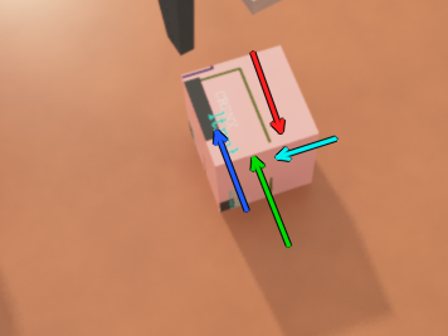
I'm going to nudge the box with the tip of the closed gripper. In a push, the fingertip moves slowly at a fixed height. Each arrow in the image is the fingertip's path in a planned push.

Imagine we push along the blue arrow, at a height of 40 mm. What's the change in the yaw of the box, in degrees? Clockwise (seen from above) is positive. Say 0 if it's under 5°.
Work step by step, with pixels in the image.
The push goes from (246, 210) to (216, 132).
In the image, it goes mostly up.
The center of mass is at (249, 131). Projected to the push's height, it's at (249, 124).
The push's line passes left of the center of mass.
Pushing up, left of the center of mass, turns it clockwise.
Answer: 37
